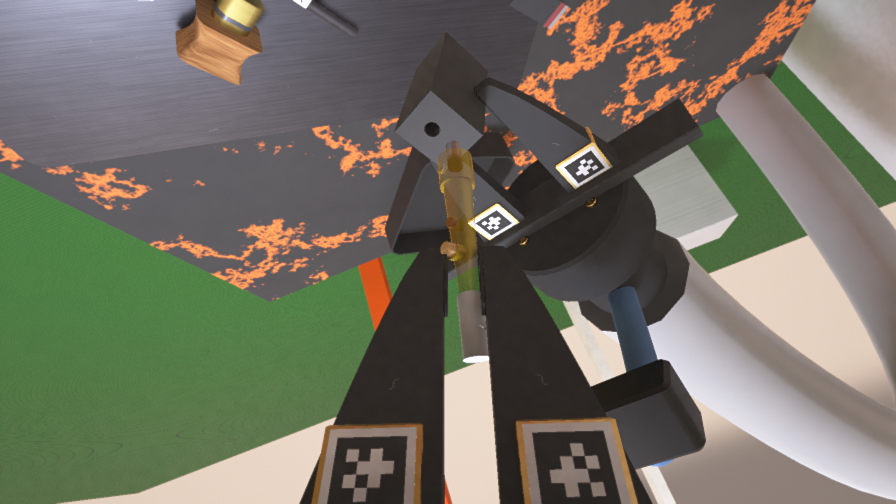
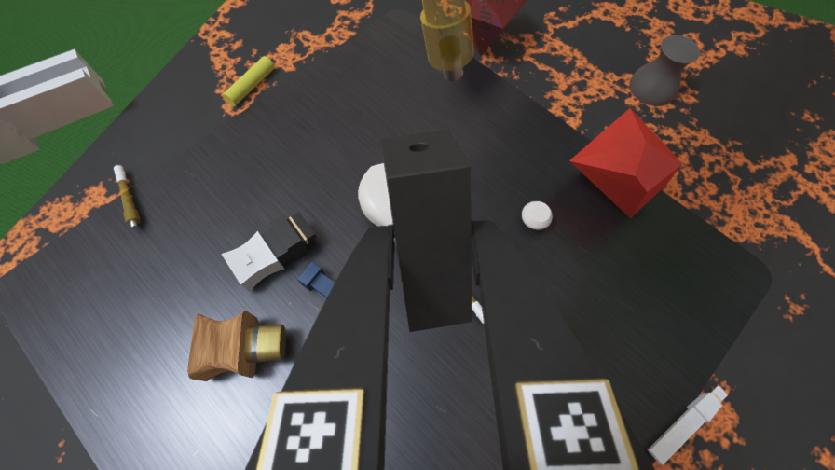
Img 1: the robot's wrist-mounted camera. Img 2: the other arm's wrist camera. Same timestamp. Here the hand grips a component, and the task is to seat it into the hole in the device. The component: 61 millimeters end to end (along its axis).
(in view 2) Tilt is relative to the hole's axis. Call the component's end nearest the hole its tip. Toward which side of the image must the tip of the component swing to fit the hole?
Left
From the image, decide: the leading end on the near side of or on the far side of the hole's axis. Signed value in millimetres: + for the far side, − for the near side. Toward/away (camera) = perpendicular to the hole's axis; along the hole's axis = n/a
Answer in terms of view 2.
-1.8
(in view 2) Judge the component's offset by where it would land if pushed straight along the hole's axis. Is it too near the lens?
Yes
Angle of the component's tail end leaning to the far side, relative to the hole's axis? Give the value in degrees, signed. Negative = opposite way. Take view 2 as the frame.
-22
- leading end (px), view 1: (453, 145)
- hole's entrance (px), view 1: (432, 129)
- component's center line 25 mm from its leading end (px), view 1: (461, 221)
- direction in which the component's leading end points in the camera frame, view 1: [-0.09, -0.90, 0.42]
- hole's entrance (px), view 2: (418, 147)
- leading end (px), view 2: (453, 74)
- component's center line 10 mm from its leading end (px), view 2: (447, 32)
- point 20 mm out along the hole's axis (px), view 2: (411, 62)
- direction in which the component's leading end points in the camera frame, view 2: [0.18, 0.49, 0.85]
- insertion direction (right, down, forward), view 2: [0.08, 0.79, 0.61]
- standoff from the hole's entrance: 17.1 mm
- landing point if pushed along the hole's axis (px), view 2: (455, 147)
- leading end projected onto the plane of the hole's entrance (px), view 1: (457, 117)
